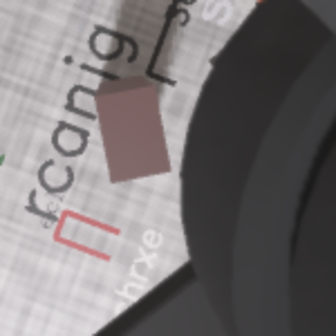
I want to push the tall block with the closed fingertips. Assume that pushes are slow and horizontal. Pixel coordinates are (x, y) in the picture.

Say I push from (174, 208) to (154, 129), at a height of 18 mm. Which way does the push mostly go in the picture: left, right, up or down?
up

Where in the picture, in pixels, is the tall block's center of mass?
(128, 118)

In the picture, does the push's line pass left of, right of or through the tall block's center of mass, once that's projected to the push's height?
Right of it

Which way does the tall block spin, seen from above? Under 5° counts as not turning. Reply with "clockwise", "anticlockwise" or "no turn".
anticlockwise
